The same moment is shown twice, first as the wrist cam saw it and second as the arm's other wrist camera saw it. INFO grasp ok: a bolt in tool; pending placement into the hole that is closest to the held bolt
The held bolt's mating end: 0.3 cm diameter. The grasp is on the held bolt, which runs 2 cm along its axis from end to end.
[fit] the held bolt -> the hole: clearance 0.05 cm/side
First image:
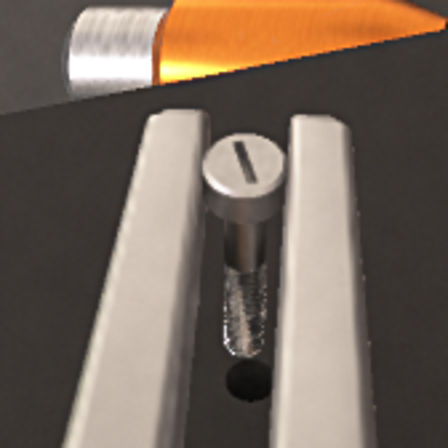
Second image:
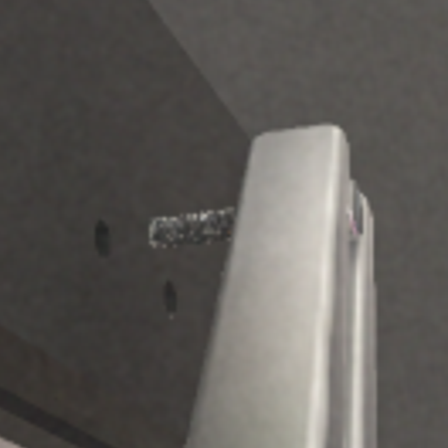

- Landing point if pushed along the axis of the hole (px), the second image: x=100, y=240
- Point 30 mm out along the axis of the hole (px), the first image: x=252, y=110
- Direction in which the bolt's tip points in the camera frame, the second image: [-0.97, 0.14, 0.19]
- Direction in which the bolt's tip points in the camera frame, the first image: [-0.02, 0.71, 0.70]
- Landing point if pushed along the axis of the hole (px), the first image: x=244, y=384

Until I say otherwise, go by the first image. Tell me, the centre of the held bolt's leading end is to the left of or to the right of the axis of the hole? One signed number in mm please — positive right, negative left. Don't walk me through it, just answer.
0
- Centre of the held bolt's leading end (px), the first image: x=244, y=341
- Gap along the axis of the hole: 5 mm

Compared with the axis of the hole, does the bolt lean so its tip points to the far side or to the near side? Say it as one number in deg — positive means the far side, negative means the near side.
0
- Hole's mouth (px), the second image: x=102, y=239
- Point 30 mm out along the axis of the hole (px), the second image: x=406, y=201
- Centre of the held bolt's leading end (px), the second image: x=153, y=233
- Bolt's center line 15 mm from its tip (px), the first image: x=245, y=210
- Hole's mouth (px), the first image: x=250, y=380
